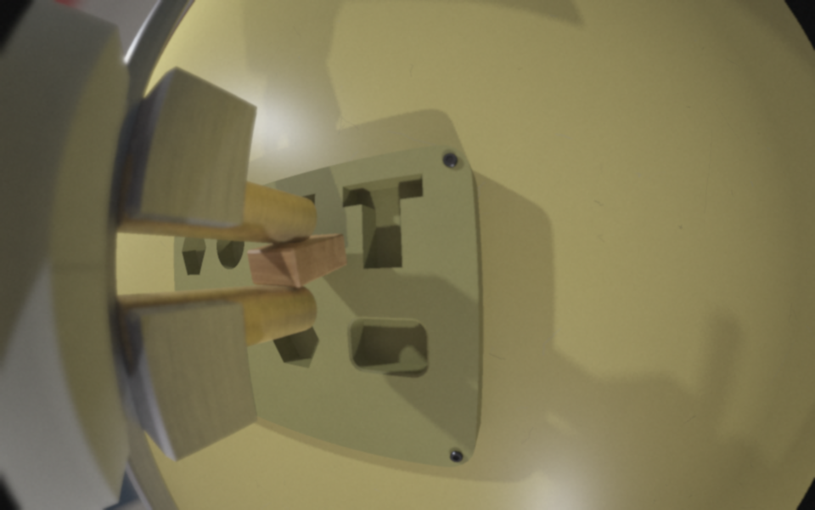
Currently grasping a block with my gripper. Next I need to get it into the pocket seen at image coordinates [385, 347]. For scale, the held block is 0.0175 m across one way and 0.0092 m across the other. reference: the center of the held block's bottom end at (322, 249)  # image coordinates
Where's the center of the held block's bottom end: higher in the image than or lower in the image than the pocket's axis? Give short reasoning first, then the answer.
Leading end at (322, 249), pocket at (385, 347)
Gap along the axis ≈ 4.0 mm
Pushed straight in, it lands at (330, 250)
Its miss has a component of 107.7 px toward the top of the picture
Scale that way ≈ 3.33 px/mm
Offset = 107.7 / 3.33 = 32.3 mm
Answer: higher
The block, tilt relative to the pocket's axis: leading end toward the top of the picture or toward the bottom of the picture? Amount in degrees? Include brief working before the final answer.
Leading end at (322, 249)
20 mm back along its center line: (276, 266)
If it were straight, that would be at (275, 246)
The difference has a component of 18.6 px toward the bottom of the picture
At about 3.98 px/mm, that's 18.6 / 3.98 = 4.7 mm
Its rear end leans asin(4.7 / 20) = 14° that way, so its leading end points toward the top of the picture
Answer: 14° up
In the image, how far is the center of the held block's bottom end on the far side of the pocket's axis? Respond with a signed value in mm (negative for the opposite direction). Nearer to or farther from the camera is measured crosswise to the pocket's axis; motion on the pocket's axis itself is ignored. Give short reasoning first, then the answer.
Leading end at (322, 249), pocket at (385, 347)
Gap along the axis ≈ 4.0 mm
Pushed straight in, it lands at (330, 250)
Its miss has a component of 34.5 px to the far side
Scale that way ≈ 2.84 px/mm
Offset = 34.5 / 2.84 = 12.1 mm
Answer: 12.1
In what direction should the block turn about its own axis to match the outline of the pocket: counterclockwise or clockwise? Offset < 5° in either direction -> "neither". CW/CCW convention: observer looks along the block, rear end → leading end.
neither
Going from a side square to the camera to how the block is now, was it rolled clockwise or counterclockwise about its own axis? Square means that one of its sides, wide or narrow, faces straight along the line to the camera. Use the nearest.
clockwise
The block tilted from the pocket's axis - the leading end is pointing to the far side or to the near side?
near side
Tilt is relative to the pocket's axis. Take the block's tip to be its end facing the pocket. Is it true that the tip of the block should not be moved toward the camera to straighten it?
Yes
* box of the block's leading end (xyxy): [301, 235, 346, 262]
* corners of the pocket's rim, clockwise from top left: (348, 318), (425, 321), (427, 376), (352, 368)
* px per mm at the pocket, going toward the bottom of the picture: 3.3
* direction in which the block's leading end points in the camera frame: [0.33, -0.24, 0.91]
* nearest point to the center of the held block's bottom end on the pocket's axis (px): (380, 350)
